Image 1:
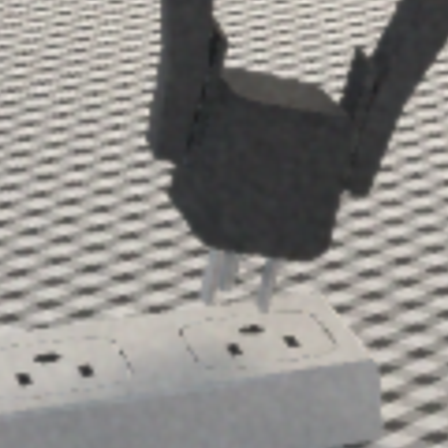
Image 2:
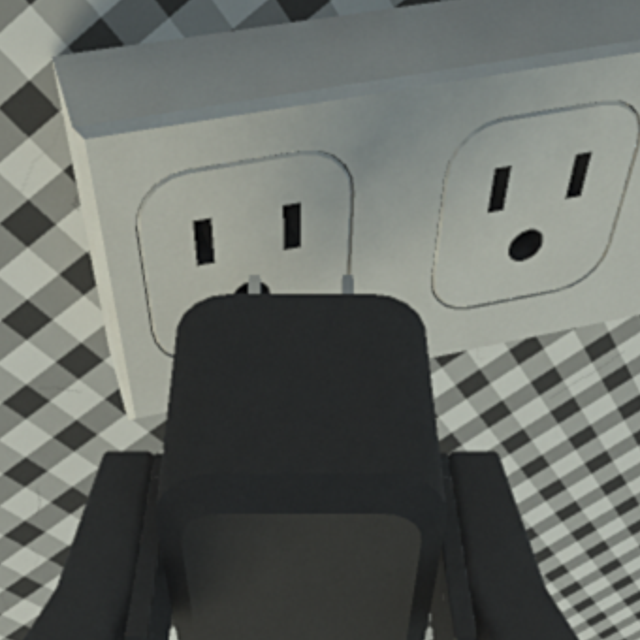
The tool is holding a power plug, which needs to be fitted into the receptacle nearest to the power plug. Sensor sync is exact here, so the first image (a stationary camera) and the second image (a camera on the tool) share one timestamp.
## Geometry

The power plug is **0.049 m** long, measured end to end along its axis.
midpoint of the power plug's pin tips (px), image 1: (228, 298)
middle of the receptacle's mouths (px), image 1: (257, 338)
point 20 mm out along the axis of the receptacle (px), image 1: (252, 254)
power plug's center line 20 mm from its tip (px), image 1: (249, 214)
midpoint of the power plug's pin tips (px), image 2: (301, 321)
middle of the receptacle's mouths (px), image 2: (249, 264)
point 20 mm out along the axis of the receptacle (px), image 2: (288, 356)
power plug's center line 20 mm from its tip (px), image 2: (301, 421)
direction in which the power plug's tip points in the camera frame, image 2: [0.00, -0.79, 0.61]
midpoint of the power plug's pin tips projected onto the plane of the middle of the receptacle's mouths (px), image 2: (284, 283)
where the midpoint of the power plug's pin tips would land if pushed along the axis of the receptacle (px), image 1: (230, 335)

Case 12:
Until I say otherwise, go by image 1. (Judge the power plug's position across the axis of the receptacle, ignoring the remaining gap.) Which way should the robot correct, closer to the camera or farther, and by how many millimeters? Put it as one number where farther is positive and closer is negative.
-3 mm

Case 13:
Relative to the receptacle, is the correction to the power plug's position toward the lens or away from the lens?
Toward the lens

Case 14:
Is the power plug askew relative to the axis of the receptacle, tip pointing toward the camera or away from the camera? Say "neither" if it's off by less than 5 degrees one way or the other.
neither

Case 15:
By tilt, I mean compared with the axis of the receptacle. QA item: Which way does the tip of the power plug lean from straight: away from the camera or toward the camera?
The tip leans 3° toward the camera.

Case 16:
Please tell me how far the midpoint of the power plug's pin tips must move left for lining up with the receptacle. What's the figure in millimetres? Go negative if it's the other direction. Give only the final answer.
-6

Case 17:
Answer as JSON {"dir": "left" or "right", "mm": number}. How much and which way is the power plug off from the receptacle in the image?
{"dir": "left", "mm": 6}

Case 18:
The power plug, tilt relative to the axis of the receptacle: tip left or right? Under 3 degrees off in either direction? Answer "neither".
left

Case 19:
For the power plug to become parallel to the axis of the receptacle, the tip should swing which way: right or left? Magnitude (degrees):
16 degrees right

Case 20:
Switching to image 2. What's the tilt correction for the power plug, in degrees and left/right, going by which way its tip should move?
16° left

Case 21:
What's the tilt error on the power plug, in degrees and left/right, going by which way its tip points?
16° right

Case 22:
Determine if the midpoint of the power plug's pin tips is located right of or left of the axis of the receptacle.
right

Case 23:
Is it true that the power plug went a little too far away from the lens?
Yes

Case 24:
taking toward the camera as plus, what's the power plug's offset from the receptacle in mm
-6 mm
